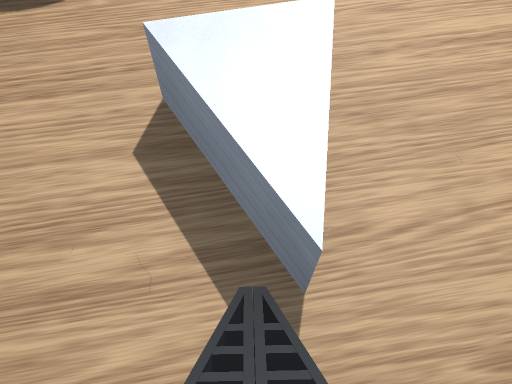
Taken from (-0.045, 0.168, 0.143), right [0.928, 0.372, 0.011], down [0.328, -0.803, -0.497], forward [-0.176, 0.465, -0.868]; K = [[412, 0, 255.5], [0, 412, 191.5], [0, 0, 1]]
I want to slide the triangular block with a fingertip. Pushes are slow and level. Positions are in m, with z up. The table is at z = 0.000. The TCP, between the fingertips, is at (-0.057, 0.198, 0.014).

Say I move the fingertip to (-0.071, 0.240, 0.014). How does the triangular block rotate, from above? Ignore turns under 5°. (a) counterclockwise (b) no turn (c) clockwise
a
